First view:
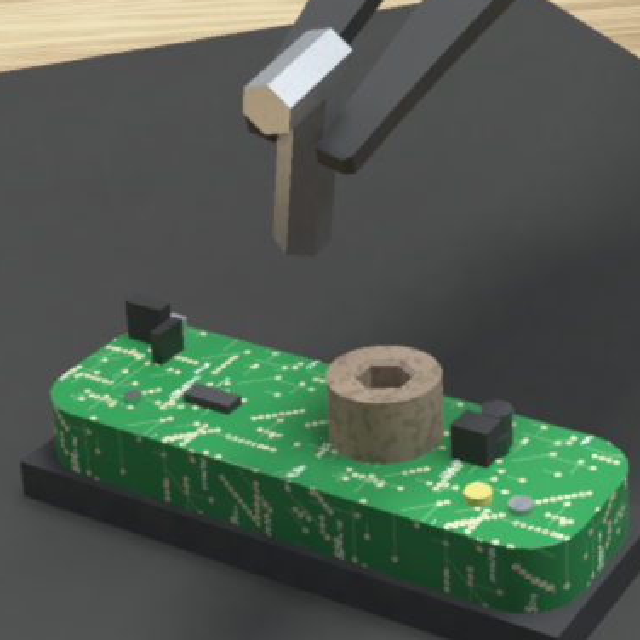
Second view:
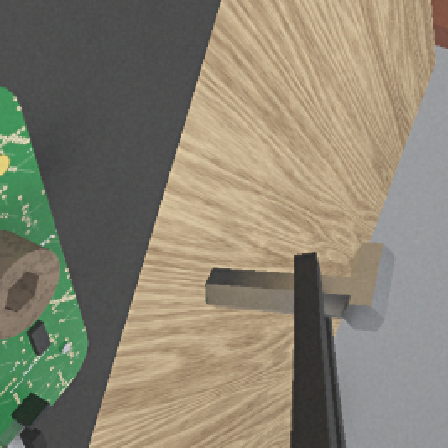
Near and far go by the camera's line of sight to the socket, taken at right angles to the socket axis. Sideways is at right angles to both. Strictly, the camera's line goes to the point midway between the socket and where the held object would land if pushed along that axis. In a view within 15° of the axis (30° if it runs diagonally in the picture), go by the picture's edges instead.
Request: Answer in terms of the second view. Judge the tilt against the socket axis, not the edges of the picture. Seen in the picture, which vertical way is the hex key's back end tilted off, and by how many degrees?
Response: Up, 17°

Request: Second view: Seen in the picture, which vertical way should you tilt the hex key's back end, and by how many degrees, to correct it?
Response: Down, 17°

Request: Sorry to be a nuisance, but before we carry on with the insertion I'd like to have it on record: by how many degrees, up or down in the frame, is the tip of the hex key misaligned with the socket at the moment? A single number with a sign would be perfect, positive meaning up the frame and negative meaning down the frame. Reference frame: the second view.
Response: -17°

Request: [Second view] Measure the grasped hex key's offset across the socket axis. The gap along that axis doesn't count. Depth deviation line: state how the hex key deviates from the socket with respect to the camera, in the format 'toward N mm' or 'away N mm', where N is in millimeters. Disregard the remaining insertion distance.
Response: away 12 mm

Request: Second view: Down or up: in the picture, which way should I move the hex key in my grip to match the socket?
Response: down
